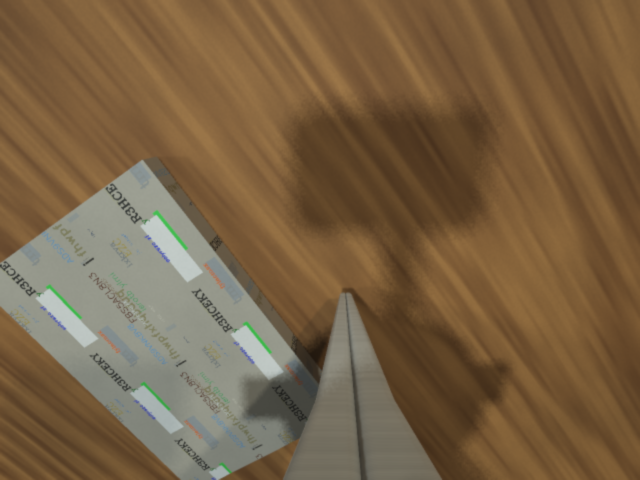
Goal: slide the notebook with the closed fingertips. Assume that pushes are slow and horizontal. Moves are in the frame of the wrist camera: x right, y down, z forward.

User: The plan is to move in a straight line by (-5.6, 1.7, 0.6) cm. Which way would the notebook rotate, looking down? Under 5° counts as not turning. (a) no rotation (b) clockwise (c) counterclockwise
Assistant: a

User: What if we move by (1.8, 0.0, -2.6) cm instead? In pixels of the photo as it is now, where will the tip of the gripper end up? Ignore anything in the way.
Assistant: (403, 310)

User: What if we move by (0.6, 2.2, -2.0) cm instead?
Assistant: (365, 368)

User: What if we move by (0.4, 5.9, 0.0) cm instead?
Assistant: (355, 441)
